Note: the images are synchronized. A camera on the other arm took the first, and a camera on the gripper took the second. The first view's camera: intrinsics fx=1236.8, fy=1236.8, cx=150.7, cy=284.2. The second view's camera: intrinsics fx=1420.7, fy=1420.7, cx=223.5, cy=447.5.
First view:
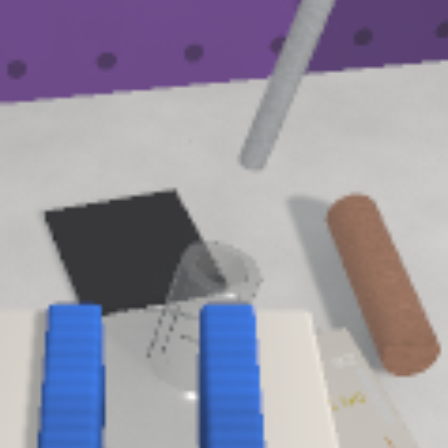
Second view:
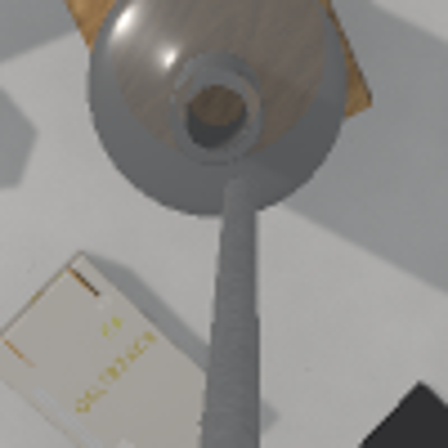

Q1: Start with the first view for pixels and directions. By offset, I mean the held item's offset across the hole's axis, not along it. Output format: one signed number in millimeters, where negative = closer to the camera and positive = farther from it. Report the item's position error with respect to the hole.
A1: 11
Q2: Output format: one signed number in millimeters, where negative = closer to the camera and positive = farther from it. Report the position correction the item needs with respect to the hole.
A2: -11
